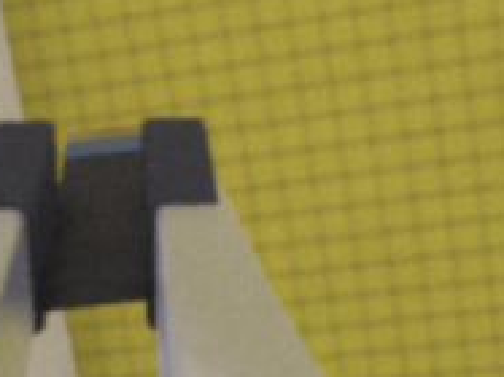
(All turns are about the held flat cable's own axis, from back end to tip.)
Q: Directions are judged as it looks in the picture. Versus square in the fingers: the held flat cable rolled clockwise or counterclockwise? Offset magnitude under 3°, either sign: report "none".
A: Counterclockwise
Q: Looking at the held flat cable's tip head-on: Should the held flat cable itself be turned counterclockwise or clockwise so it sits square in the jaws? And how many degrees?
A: Counterclockwise, 6°
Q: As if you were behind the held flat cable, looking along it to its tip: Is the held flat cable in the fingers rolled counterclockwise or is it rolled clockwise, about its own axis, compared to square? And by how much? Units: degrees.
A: Counterclockwise, 6°
